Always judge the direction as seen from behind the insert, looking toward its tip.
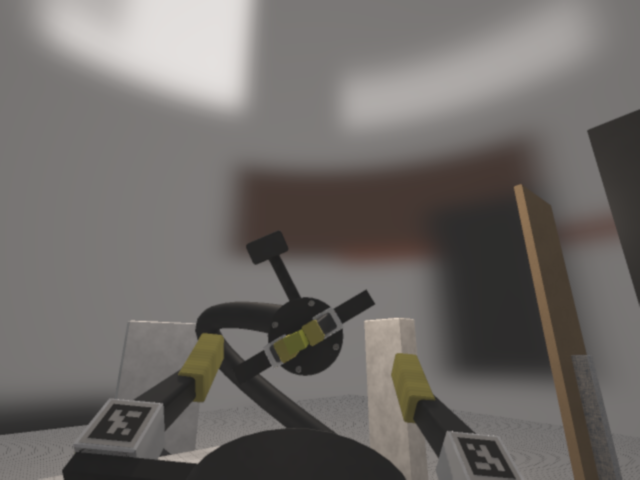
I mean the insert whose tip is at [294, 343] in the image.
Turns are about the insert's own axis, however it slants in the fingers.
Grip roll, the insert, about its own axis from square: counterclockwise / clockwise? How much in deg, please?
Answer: Counterclockwise, 6 degrees

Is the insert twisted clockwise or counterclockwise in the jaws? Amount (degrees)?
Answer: Counterclockwise, 6 degrees
